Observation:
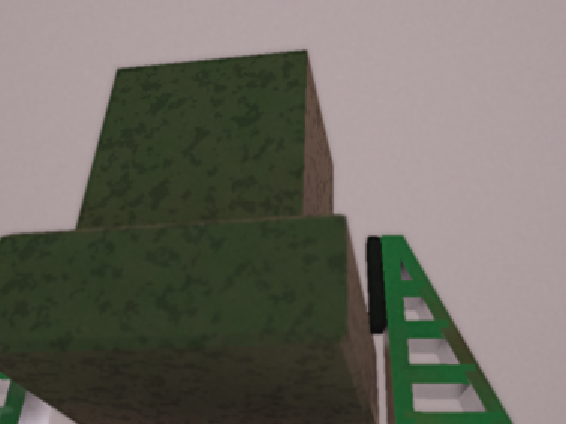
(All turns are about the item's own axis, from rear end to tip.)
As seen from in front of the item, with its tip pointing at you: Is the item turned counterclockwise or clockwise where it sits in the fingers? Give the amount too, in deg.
clockwise, 9°
